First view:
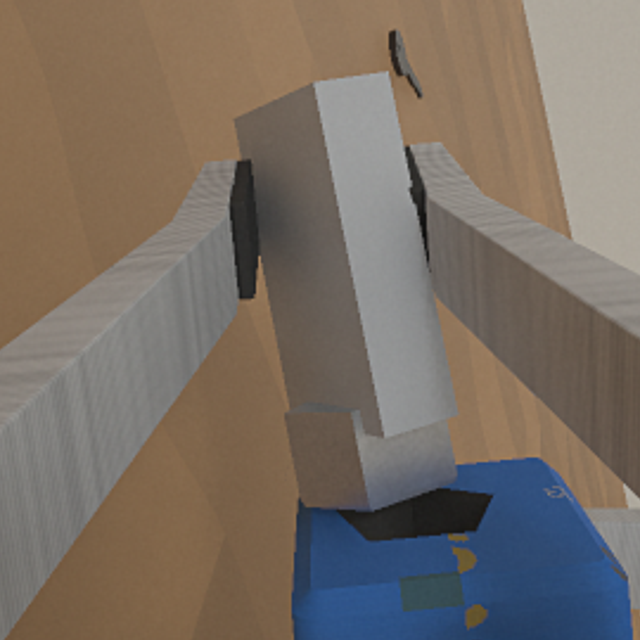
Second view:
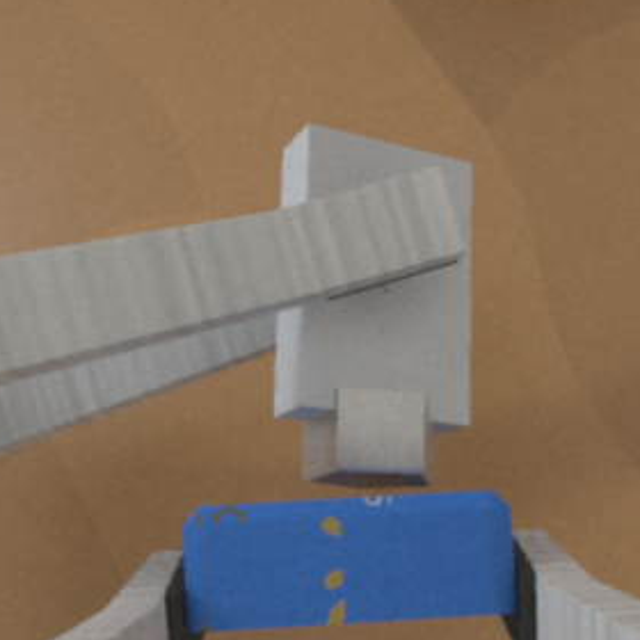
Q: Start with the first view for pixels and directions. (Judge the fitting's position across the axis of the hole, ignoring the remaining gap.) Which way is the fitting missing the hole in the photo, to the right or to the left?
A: It's missing it to the left.
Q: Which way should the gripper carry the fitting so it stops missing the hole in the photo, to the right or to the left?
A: It should carry it to the right.
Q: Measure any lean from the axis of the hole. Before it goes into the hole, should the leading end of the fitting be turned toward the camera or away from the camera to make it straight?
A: away
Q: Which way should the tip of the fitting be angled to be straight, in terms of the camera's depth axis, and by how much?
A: Away from the camera, 4°
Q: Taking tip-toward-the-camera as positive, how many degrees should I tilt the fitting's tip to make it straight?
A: -4 degrees
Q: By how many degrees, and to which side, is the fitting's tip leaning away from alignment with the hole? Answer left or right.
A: 7 degrees, right
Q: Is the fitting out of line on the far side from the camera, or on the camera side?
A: On the far side from the camera, 2 mm.
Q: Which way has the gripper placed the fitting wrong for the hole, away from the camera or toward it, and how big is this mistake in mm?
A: Away from the camera, 2 mm.
